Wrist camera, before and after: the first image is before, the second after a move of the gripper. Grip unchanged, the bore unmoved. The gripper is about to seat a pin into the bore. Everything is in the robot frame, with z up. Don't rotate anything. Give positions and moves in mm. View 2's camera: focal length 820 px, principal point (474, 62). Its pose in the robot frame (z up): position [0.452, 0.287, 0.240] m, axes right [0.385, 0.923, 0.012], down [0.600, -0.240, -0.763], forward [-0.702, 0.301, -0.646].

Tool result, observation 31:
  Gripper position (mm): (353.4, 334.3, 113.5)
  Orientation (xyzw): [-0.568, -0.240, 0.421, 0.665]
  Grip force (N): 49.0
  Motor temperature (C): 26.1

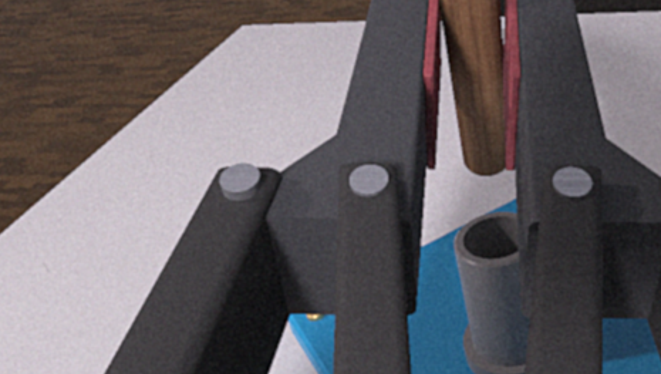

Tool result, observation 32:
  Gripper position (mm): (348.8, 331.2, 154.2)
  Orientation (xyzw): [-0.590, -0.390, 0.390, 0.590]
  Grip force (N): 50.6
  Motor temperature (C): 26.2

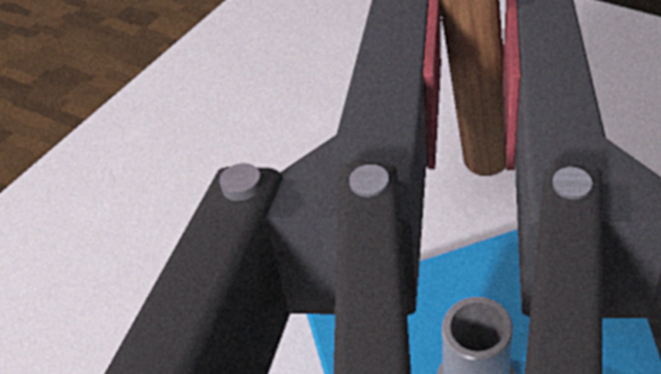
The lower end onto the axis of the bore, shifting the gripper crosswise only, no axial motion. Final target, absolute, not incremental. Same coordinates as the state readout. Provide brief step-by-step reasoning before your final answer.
Now at (348.8, 331.2, 154.2)
Move by (8.3, -4.9, 0.0)
x: 348.8 + 8.3 = 357.1
y: 331.2 - 4.9 = 326.3
z: 154.2 + 0.0 = 154.2
Answer: (357.1, 326.3, 154.2)
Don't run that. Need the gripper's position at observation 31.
(353.4, 334.3, 113.5)
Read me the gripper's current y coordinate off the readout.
331.2 mm
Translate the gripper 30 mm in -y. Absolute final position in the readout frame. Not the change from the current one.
(348.8, 301.2, 154.2)
